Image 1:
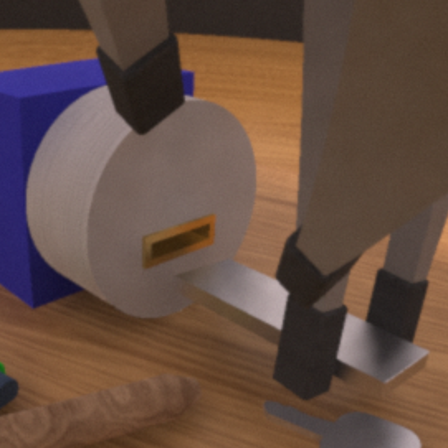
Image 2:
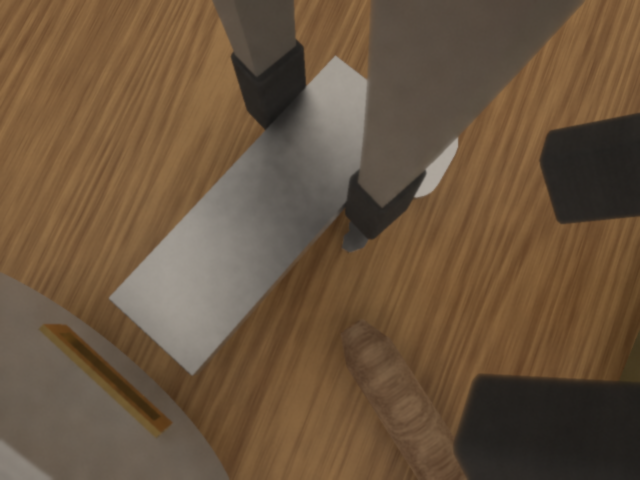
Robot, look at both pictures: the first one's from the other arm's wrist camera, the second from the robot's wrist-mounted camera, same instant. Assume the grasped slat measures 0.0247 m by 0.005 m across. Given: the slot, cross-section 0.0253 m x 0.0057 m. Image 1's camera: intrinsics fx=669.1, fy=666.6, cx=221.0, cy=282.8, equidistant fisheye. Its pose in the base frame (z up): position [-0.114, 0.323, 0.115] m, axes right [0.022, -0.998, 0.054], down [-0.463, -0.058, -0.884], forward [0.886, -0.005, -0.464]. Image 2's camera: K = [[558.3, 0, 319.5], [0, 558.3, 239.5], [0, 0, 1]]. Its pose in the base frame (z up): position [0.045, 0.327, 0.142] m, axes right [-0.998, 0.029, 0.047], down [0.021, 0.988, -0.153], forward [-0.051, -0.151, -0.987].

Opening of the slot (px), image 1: (181, 241)
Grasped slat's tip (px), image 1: (201, 273)
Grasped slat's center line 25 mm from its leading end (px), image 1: (261, 303)
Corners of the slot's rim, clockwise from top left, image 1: (151, 243), (209, 223), (209, 238), (151, 259)
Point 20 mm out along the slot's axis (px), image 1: (226, 262)
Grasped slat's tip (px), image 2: (152, 337)
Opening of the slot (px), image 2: (110, 375)
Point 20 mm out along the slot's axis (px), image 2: (180, 299)
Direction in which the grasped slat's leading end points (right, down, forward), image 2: [-0.65, 0.74, -0.15]
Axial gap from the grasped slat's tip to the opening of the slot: 9.3 mm
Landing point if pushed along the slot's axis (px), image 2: (122, 370)
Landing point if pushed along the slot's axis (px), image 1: (181, 263)

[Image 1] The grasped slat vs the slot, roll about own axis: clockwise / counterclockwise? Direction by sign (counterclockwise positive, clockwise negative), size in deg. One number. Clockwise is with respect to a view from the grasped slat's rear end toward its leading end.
-4.6

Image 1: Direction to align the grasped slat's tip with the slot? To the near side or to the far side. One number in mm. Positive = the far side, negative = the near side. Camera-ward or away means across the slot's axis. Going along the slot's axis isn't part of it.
-4.9

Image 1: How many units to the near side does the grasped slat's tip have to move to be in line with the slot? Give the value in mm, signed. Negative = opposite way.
4.9

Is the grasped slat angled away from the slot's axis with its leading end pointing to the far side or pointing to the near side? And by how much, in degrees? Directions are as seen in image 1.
0.3° to the near side

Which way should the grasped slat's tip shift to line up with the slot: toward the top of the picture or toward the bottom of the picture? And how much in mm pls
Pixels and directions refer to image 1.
6.6 mm up

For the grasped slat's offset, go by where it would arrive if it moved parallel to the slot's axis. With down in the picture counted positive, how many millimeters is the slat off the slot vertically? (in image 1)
6.6 mm
